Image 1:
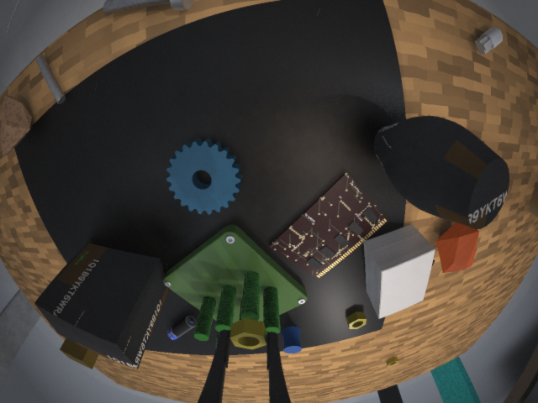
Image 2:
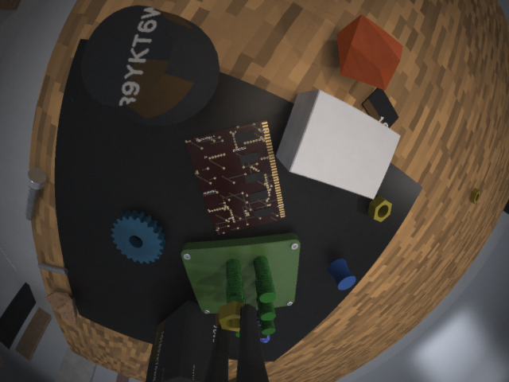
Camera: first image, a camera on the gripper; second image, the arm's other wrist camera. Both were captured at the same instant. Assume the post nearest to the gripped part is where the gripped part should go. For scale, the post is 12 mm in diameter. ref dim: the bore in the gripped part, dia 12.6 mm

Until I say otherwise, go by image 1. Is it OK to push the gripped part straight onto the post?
Yes. It's lined up and straight, so push it straight on.
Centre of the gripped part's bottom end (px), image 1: (249, 327)
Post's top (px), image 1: (249, 318)
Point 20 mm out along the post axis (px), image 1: (248, 345)
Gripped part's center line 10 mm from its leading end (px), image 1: (248, 341)
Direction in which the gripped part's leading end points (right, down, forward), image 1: [-0.02, -0.42, 0.91]
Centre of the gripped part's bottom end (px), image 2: (235, 310)
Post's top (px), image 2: (235, 301)
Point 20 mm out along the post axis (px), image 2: (236, 327)
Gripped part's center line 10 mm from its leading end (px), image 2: (236, 323)
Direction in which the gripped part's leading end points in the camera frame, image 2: [-0.10, -0.38, 0.92]
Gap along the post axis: 7.3 mm
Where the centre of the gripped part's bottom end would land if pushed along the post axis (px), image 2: (235, 301)
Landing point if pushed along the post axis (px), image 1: (249, 318)
